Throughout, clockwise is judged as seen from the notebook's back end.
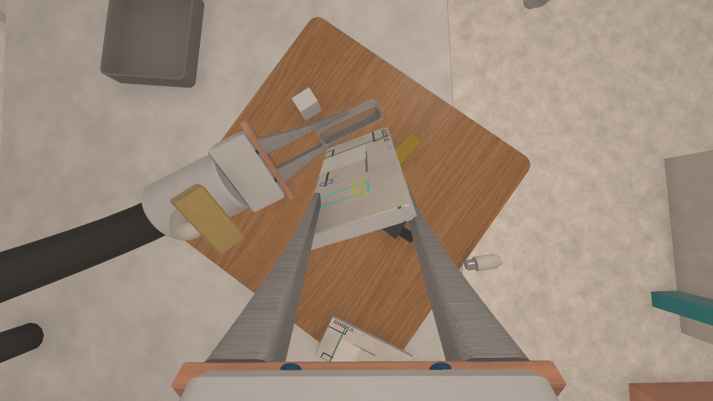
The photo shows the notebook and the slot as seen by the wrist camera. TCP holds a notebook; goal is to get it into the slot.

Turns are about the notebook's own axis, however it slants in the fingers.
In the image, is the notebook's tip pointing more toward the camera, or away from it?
away

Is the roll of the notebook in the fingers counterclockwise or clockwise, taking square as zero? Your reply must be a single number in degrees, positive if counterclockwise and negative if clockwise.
20

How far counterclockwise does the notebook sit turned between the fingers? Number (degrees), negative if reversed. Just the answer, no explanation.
20
